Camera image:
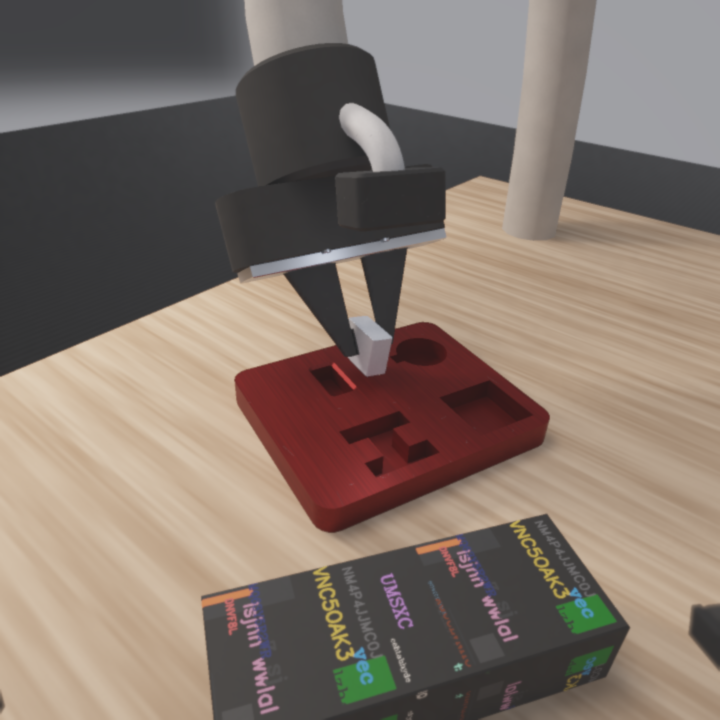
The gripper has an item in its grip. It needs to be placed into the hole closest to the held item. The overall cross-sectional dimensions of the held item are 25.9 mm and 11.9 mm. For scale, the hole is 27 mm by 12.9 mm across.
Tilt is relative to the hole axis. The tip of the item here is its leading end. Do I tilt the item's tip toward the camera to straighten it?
No.
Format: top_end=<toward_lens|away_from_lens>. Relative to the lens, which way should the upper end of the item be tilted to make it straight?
top_end=toward_lens
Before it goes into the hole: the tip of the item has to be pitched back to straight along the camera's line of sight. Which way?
Away from the lens
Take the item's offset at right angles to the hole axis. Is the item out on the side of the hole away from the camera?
Yes
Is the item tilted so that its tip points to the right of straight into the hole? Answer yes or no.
no
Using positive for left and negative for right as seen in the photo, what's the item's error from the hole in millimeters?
-16.9 mm
